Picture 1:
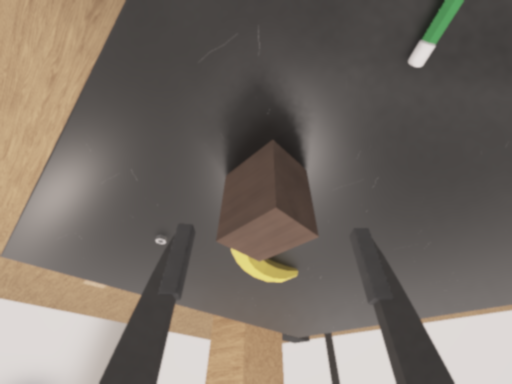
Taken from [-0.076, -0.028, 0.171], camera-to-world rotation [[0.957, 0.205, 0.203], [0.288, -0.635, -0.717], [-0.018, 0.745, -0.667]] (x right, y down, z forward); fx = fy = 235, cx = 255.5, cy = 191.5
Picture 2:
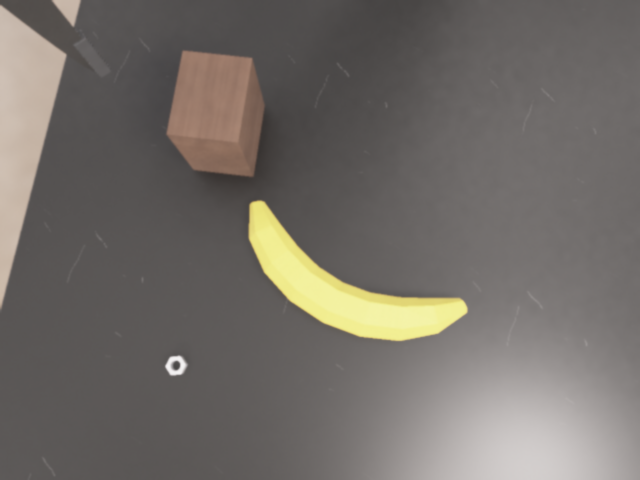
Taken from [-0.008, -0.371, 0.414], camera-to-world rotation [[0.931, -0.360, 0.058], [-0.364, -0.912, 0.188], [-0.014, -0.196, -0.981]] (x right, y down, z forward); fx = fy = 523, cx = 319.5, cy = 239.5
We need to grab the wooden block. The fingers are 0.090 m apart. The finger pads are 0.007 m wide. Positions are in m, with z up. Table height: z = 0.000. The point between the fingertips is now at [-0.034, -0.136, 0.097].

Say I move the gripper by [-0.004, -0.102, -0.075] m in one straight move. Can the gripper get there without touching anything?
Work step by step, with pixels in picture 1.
Path of the gripper's tip: [272, 230] to [235, 219]
Height above the table: 0.097 m to 0.022 m
After 0.045 m, a finger hits the wooden block at [314, 234].
Answer: No.
